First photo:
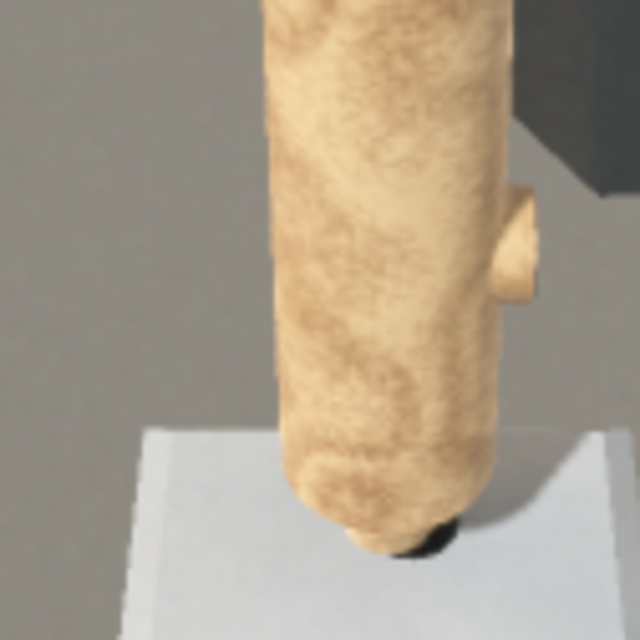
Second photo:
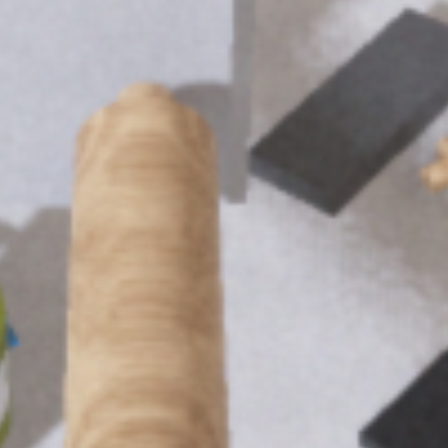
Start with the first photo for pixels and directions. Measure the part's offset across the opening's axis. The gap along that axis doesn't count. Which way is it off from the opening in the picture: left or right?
Left
